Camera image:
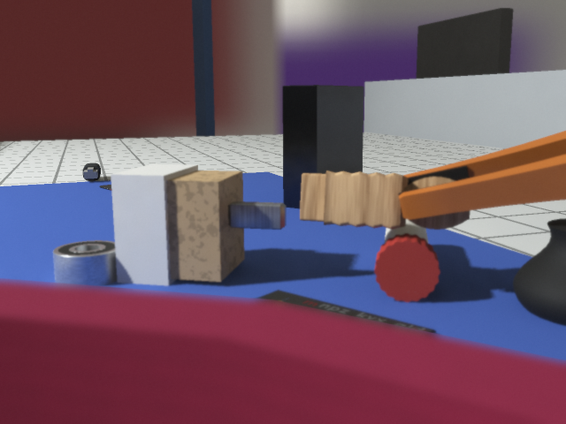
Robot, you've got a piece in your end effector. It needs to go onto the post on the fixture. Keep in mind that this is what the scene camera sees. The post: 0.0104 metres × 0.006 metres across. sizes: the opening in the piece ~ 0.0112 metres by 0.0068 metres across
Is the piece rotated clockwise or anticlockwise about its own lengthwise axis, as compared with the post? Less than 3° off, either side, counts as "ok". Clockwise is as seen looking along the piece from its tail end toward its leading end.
clockwise
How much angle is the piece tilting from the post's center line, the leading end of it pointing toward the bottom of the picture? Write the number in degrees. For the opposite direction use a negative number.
-1
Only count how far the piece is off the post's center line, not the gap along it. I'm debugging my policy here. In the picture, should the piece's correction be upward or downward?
Downward
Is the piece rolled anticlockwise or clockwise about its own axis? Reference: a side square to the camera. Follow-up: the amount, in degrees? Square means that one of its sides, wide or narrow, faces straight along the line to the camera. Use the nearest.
0°
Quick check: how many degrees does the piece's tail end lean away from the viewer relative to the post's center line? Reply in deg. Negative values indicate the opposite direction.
-6
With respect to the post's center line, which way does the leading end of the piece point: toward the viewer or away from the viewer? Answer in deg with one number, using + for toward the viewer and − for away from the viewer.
-6
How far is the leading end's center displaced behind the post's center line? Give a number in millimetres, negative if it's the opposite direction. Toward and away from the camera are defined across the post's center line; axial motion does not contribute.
-1
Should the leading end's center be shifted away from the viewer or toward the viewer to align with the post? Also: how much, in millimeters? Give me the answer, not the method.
1 mm away
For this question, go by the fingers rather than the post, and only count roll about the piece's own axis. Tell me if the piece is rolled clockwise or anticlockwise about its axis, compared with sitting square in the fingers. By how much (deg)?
17° clockwise
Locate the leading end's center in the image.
[305, 197]
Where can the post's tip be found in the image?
[285, 216]
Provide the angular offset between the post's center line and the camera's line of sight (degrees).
78
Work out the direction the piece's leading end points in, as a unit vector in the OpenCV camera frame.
[-0.95, -0.05, 0.31]
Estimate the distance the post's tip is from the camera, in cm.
24.2 cm
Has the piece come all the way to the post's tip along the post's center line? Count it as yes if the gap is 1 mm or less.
no
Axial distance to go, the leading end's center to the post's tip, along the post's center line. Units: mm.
8 mm
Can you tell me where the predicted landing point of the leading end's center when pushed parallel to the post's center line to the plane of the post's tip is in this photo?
[285, 196]
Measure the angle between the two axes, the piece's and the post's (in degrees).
6
